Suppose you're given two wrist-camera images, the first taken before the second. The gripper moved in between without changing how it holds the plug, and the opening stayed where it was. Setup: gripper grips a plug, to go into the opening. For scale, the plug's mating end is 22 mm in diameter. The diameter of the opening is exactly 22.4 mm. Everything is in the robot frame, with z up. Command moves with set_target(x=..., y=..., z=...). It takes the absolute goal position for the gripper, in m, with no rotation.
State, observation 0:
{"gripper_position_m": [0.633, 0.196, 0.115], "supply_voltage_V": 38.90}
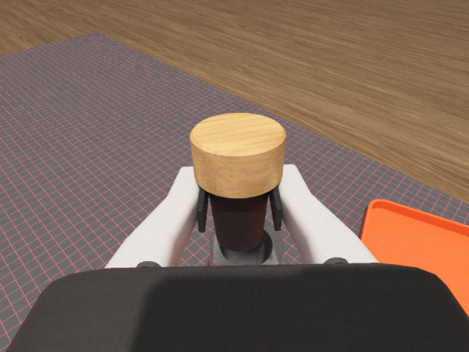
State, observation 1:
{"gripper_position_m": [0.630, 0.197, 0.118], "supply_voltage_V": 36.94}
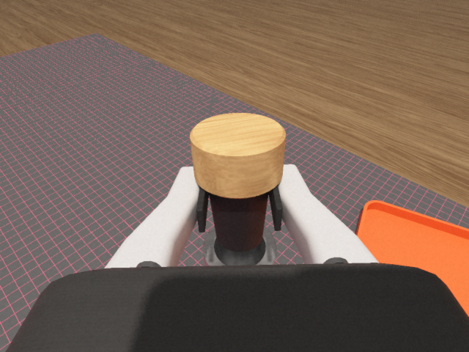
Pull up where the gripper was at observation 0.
[0.633, 0.196, 0.115]
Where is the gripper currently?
[0.630, 0.197, 0.118]
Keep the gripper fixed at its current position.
set_target(x=0.630, y=0.197, z=0.118)
